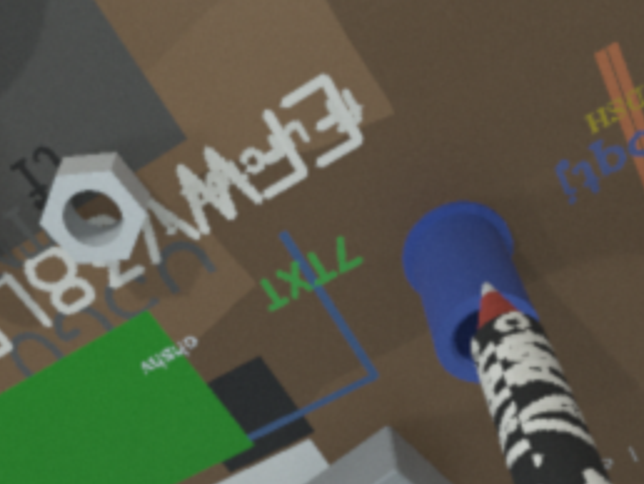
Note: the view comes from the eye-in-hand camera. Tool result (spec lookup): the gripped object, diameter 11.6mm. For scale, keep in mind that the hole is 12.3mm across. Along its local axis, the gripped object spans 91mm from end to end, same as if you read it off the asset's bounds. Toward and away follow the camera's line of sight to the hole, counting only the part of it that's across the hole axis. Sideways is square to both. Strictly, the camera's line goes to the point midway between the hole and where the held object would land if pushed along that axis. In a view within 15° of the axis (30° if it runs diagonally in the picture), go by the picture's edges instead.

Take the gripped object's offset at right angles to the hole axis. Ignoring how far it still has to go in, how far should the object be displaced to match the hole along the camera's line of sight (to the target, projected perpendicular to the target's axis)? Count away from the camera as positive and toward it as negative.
+17.5 mm
